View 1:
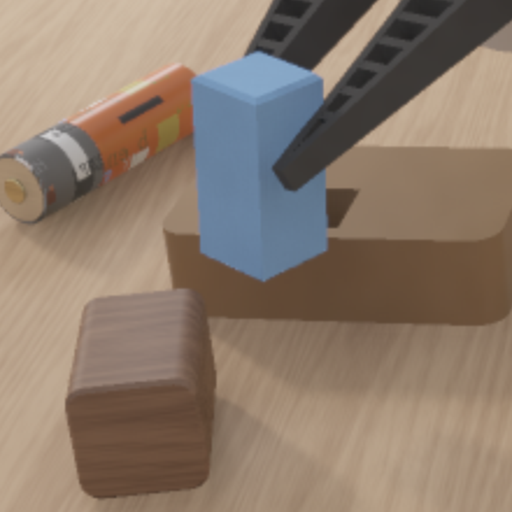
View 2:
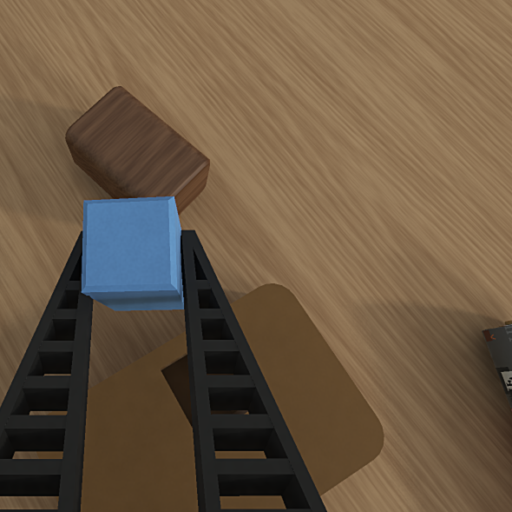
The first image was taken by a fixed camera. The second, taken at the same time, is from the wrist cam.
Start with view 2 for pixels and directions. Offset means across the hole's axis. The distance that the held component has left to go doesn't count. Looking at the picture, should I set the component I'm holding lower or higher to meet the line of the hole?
lower
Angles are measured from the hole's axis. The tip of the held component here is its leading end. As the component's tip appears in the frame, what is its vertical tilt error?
Tip tilted up
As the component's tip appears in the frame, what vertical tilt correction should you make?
Tip tilted down
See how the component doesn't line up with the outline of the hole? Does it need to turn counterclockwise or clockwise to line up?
counterclockwise
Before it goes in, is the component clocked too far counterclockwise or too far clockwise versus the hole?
clockwise
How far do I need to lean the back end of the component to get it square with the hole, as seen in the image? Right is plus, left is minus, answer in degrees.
5°
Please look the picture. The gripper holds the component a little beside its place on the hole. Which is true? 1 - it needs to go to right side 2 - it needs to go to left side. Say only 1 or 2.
1
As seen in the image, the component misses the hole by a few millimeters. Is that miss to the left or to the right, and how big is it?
To the left, 17 mm
